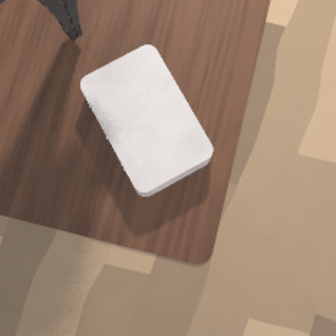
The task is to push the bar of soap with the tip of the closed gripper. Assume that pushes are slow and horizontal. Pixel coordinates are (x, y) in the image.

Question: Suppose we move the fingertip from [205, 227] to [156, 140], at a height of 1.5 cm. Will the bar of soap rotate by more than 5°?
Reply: No
